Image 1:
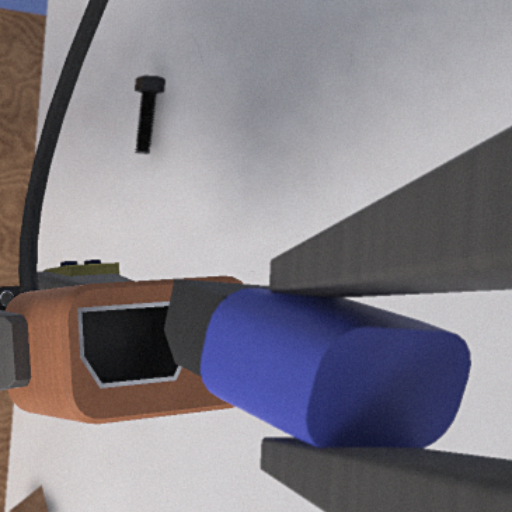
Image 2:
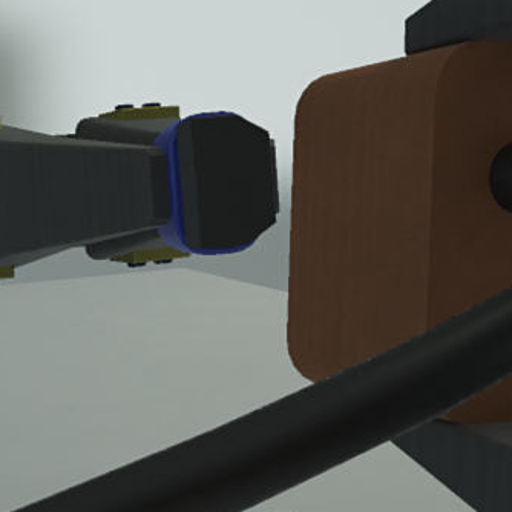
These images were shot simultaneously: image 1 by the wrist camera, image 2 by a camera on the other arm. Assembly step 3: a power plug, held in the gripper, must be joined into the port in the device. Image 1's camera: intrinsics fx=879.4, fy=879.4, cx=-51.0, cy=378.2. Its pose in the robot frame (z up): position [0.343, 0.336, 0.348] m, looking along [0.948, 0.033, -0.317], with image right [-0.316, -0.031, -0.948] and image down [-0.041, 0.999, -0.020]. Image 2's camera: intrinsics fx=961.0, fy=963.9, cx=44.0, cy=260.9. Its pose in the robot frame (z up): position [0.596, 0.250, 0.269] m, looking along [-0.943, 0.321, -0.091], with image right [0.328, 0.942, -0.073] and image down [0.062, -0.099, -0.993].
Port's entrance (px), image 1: (136, 344)
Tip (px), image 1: (223, 324)
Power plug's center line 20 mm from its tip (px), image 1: (316, 361)
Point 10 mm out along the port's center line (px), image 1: (167, 344)
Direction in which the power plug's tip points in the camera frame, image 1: [-0.34, -0.30, 0.89]
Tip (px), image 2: (234, 180)
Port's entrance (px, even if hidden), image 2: (359, 185)
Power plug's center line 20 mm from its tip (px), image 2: (206, 184)
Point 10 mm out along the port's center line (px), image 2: (316, 187)
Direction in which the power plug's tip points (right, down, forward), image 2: [0.07, 0.04, -1.00]
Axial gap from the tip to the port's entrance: 27.8 mm
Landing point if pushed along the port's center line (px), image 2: (340, 173)
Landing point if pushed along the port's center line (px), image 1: (128, 326)
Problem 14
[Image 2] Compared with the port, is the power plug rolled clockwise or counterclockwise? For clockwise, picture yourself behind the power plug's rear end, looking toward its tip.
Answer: Clockwise
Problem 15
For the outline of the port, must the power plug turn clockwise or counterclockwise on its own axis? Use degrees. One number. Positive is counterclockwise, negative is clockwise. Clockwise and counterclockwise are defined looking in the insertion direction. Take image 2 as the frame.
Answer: 6.7
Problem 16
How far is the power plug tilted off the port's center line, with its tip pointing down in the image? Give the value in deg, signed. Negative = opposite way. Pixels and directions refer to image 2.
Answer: -1.2
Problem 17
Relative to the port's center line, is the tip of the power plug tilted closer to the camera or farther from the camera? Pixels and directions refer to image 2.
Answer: Closer
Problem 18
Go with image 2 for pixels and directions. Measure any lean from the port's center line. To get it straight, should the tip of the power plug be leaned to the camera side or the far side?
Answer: Lean it 15.3° to the far side.
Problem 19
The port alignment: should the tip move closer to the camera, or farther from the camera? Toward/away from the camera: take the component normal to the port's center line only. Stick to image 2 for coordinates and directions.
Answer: Farther
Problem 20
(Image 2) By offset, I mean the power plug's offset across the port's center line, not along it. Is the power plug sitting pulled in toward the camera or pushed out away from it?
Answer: Pulled in toward the camera, 3.1 mm.
